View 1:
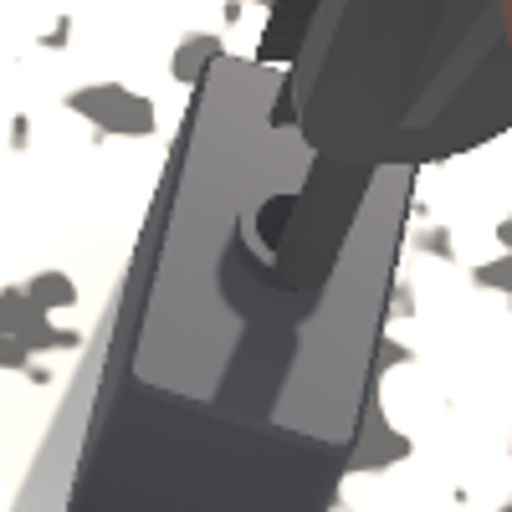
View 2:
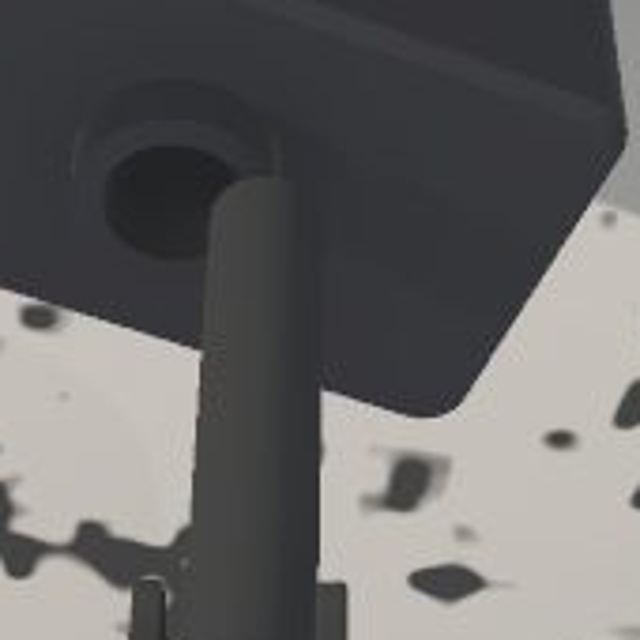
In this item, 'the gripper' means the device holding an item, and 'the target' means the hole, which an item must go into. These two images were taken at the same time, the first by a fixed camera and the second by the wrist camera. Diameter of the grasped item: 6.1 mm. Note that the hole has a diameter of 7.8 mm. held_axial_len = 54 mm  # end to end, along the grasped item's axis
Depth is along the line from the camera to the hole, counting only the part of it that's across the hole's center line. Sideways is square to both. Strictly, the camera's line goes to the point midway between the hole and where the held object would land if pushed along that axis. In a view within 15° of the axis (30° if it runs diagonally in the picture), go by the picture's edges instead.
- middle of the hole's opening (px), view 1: (292, 226)
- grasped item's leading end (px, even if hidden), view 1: (300, 267)
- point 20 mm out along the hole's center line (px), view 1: (332, 131)
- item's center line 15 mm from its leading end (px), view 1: (331, 195)
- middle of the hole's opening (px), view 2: (174, 203)
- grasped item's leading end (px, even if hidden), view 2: (268, 211)
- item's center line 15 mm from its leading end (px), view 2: (259, 406)
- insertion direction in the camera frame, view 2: [0.02, -0.67, 0.74]
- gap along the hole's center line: 0 mm
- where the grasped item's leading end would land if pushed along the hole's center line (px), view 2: (268, 207)
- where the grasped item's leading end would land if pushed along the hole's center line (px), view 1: (300, 269)
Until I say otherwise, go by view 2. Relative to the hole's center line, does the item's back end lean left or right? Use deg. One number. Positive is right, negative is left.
-1
